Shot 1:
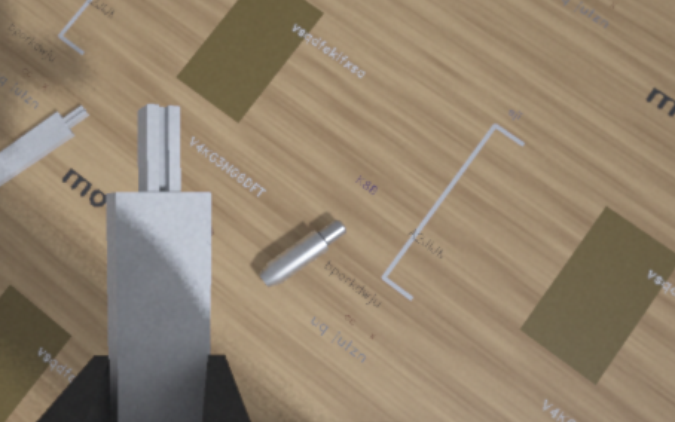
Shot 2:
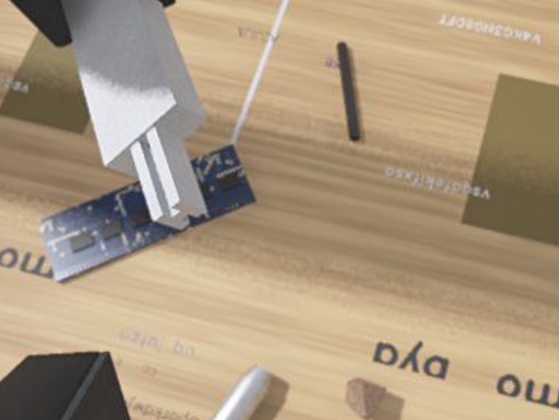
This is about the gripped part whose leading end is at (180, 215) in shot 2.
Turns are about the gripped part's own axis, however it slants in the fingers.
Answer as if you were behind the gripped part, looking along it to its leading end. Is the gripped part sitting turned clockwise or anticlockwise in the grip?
clockwise
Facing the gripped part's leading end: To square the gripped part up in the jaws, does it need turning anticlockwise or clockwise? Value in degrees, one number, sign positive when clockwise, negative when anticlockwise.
26
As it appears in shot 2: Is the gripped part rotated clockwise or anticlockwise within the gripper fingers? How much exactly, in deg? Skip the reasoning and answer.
anticlockwise, 26°
